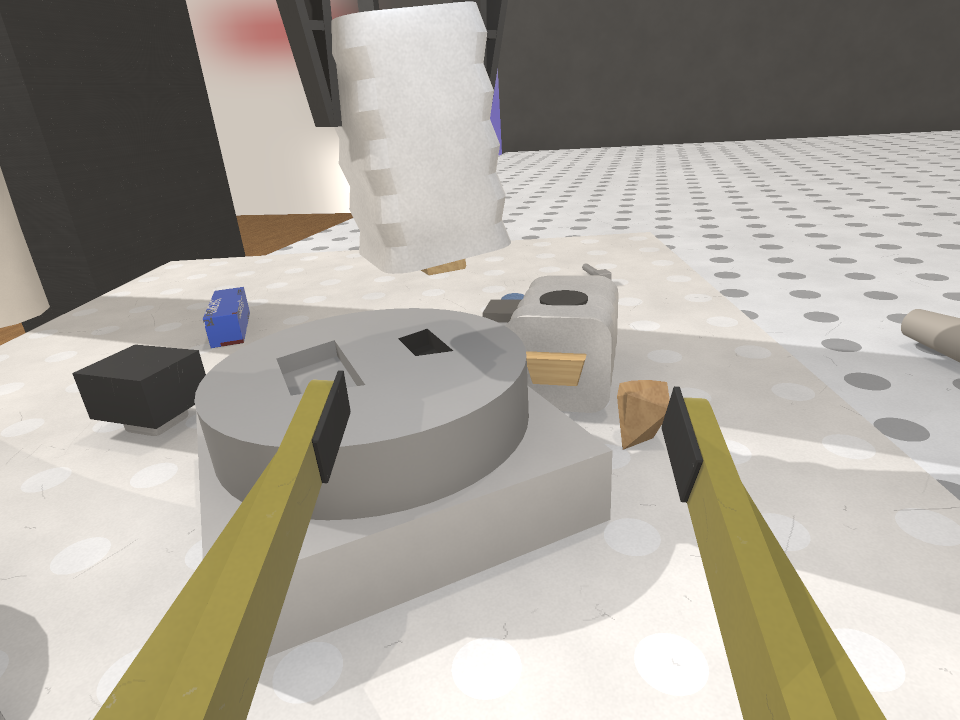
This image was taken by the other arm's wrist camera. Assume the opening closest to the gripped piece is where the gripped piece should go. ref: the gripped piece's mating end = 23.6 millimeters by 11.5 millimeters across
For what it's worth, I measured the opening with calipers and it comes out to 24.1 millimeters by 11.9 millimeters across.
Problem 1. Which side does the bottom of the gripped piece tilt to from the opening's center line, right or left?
Right
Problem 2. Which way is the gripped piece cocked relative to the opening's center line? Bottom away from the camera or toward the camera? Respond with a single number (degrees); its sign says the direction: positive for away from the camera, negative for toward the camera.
1
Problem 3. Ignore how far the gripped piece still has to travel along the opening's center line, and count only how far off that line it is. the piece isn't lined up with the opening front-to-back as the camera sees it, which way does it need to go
forward, toward the camera
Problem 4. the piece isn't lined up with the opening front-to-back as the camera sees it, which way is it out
back, away from the camera
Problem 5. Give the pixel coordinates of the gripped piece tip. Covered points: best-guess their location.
(435, 265)
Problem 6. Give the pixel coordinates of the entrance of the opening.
(423, 343)
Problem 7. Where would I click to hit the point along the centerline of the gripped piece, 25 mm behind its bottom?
(421, 185)
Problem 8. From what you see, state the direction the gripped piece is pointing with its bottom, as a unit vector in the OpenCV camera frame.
[0.13, 0.89, 0.43]
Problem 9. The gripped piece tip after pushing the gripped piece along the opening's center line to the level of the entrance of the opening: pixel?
(442, 338)
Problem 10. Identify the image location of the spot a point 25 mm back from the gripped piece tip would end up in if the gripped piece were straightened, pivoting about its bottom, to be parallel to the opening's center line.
(427, 184)
